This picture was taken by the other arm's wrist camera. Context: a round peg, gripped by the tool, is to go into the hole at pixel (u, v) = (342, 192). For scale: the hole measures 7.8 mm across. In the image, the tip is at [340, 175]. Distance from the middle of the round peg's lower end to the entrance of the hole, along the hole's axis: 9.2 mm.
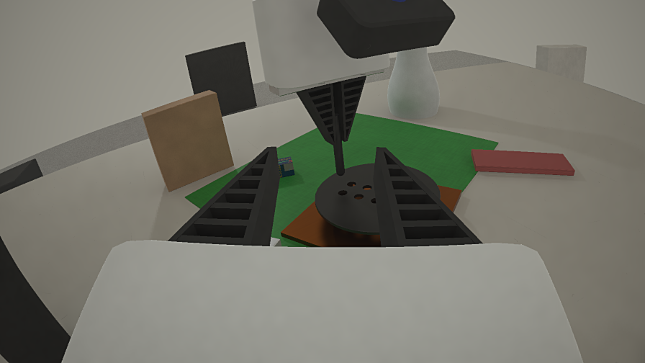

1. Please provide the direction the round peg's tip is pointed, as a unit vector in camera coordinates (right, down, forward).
[0.12, 0.86, 0.49]
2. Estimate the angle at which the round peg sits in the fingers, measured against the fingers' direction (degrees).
1 degree
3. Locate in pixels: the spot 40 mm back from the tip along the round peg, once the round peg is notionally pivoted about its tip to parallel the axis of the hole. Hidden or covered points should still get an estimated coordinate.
[336, 130]
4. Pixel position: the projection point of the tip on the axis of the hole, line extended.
[341, 183]
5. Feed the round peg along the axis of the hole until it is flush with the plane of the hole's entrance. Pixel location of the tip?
[341, 184]
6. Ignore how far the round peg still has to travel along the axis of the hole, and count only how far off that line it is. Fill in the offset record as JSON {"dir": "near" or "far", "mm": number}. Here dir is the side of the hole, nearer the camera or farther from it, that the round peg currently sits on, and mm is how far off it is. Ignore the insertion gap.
{"dir": "far", "mm": 13.1}
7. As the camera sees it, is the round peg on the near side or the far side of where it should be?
the far side
